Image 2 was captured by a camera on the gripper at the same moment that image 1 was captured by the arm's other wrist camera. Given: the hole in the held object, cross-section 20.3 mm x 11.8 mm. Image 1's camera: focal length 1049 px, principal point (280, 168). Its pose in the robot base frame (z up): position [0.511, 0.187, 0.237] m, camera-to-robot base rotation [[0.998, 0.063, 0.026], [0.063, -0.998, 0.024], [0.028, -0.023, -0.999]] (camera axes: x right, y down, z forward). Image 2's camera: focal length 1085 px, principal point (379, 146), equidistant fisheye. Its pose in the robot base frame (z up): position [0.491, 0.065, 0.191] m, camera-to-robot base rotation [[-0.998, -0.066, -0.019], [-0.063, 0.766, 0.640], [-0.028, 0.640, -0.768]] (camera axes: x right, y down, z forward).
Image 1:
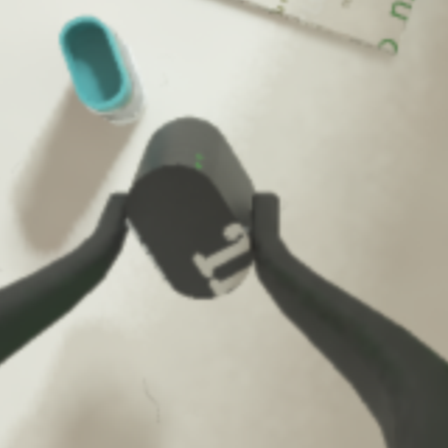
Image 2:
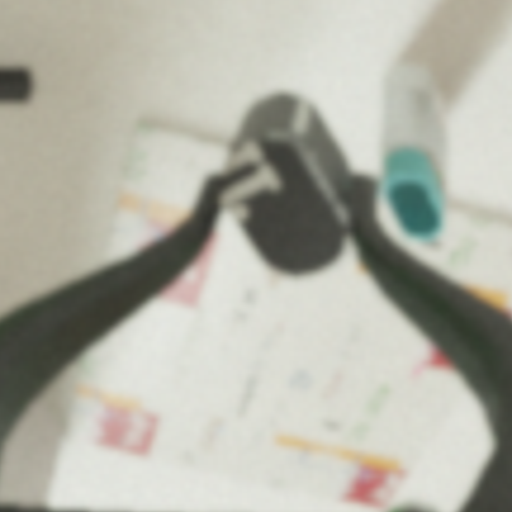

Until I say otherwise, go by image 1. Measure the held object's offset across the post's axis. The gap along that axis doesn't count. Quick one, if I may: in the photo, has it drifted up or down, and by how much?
Down, 22.2 mm
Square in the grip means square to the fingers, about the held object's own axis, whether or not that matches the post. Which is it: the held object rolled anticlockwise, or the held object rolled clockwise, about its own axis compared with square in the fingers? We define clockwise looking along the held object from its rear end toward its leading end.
anticlockwise
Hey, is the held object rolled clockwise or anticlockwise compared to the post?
anticlockwise
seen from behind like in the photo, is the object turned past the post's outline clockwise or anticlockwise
anticlockwise
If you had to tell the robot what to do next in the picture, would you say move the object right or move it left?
I'd say move it left.
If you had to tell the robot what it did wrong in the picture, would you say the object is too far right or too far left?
I'd say it's too far right.
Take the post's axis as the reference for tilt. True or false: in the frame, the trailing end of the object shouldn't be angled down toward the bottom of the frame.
True
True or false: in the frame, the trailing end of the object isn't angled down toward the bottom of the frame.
False
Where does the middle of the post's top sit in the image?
(92, 61)
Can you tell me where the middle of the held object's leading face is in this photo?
(201, 177)
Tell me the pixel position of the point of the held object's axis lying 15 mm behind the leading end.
(194, 207)
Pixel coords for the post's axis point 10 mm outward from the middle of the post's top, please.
(84, 55)
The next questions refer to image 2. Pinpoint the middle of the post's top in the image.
(414, 209)
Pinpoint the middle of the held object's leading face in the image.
(296, 153)
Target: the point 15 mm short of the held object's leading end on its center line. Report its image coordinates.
(289, 183)
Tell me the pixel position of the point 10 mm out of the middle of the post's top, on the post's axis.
(413, 245)
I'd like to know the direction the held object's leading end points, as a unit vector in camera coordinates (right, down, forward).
[0.00, -0.33, 0.94]
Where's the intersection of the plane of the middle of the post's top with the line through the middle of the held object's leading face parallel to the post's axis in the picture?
(300, 118)
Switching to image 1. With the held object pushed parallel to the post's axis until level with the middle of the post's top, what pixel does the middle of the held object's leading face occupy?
(203, 177)
